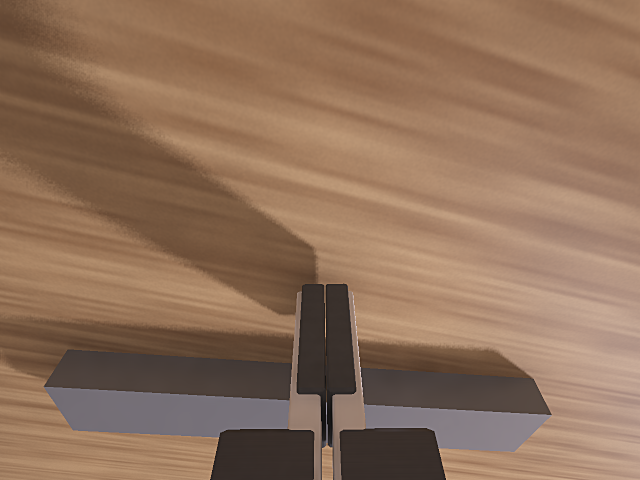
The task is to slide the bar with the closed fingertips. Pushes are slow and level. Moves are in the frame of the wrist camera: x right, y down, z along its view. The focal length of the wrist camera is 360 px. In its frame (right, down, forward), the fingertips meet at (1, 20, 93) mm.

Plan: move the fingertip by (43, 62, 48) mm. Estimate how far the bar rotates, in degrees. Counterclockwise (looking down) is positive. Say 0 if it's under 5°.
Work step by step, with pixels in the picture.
The push goes from (325, 316) to (433, 447).
In the picture, it goes mostly down.
The center of mass is at (306, 404).
The push's line passes right of the center of mass.
Pushing down, right of the center of mass, turns it clockwise.
Answer: -31

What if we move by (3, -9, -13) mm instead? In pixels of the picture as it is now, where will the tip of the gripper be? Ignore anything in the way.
(338, 289)

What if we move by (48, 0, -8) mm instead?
(526, 323)
